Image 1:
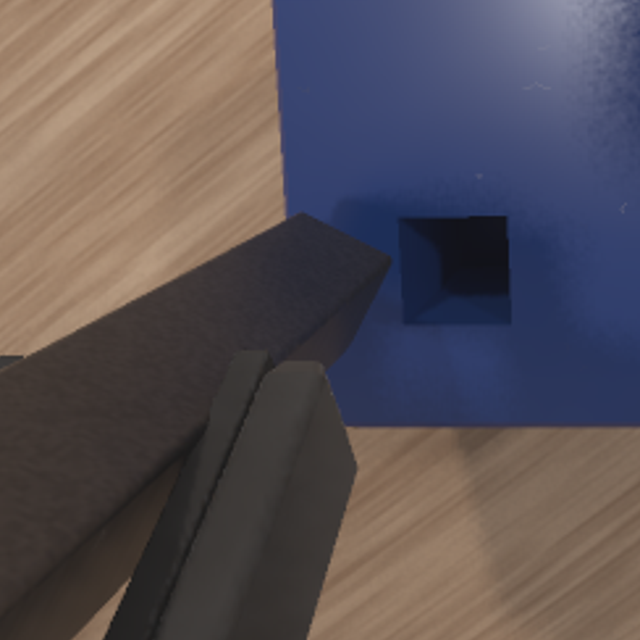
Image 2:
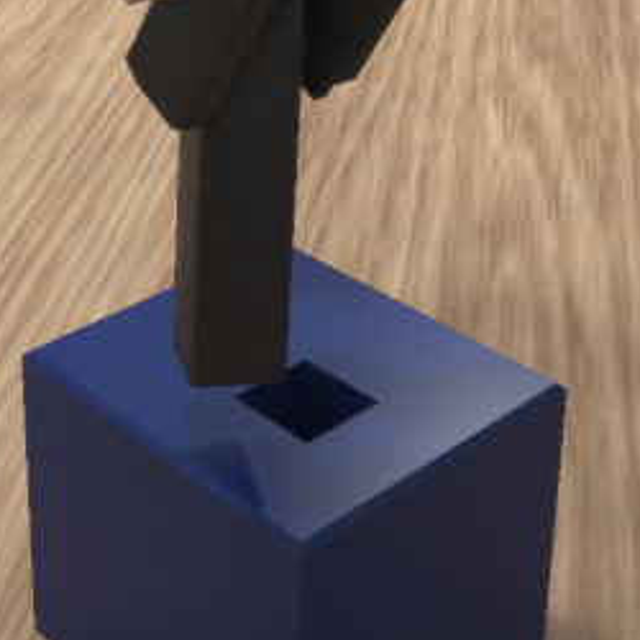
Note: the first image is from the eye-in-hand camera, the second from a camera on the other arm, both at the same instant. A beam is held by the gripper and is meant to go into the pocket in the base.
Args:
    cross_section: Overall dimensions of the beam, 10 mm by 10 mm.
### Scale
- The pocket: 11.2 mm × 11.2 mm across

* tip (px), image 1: x=322, y=281
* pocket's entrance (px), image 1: x=454, y=271
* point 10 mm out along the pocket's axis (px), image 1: x=422, y=305
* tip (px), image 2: x=228, y=362
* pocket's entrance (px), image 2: x=306, y=399
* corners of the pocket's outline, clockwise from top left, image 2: x=233, y=396, x=305, y=359, x=379, y=402, x=306, y=443
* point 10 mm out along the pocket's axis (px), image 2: x=308, y=319
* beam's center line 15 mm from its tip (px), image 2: x=233, y=226
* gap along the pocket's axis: 8.2 mm
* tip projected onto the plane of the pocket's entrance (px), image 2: x=227, y=429
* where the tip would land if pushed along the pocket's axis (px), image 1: x=356, y=256
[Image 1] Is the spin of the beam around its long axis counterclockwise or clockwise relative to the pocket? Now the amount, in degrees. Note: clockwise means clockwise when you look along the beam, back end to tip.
29° clockwise
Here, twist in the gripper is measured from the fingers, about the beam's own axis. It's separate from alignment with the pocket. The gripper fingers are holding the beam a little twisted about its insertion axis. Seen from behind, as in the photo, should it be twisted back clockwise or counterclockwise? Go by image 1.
Counterclockwise
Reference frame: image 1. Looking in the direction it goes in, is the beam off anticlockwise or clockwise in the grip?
clockwise
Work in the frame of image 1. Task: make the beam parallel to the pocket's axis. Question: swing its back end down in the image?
yes
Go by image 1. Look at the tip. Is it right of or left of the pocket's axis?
left
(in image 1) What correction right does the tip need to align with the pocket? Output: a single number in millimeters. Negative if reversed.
10.1
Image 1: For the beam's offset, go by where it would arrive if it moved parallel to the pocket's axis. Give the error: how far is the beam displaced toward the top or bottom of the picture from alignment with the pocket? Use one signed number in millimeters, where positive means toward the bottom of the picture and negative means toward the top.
-1.4 mm
